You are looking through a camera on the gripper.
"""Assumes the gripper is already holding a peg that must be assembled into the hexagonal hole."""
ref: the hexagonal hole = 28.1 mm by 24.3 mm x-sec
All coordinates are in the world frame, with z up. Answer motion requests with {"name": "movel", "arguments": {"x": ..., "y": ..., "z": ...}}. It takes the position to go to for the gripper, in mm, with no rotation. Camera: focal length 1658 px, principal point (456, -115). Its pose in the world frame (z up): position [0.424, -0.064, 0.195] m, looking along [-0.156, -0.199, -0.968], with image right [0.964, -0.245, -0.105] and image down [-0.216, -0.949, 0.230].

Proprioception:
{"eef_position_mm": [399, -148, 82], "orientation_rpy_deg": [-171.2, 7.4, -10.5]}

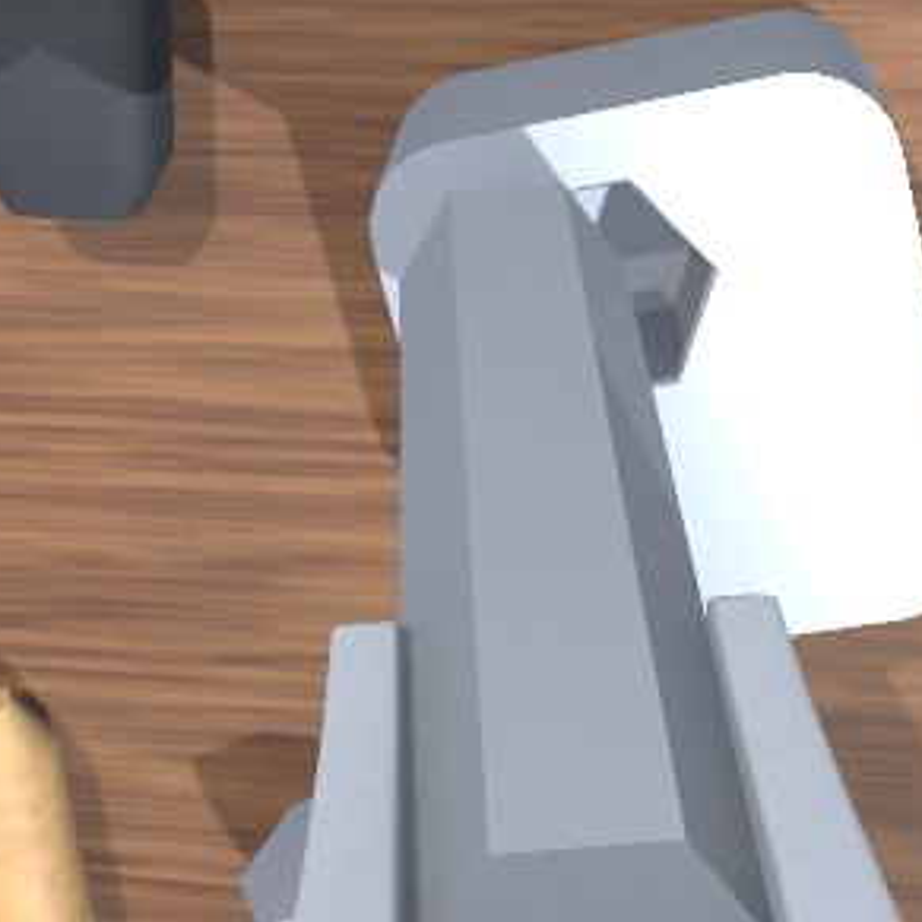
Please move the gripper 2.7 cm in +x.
{"name": "movel", "arguments": {"x": 426, "y": -148, "z": 82}}
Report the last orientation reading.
[-171.2, 7.4, -10.5]
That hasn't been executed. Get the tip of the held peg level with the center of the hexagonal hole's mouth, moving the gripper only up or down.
{"name": "movel", "arguments": {"x": 399, "y": -148, "z": 73}}
